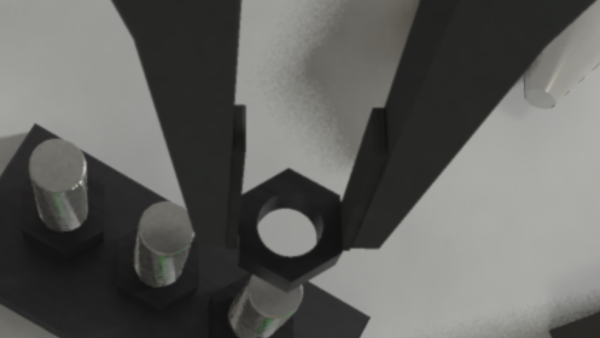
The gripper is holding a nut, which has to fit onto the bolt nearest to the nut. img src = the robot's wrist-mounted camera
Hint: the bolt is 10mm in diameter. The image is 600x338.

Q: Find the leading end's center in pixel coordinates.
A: (285, 238)
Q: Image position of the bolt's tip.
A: (275, 290)
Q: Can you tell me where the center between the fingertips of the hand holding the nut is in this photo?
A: (287, 231)
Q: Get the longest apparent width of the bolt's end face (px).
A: 56
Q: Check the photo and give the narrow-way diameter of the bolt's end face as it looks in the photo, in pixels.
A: 53
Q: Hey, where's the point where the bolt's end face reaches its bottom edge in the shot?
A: (276, 318)
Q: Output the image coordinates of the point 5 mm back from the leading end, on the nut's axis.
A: (288, 230)
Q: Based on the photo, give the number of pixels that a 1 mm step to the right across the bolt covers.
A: 5.7
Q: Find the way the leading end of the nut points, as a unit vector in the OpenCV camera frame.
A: [-0.01, 0.16, 0.99]
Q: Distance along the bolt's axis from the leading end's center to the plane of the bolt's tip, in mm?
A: 8.1 mm
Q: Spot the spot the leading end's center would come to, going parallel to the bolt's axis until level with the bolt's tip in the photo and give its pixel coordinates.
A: (276, 251)
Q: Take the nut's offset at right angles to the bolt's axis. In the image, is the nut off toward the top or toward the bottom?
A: Top
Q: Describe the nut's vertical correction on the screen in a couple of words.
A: Move it down
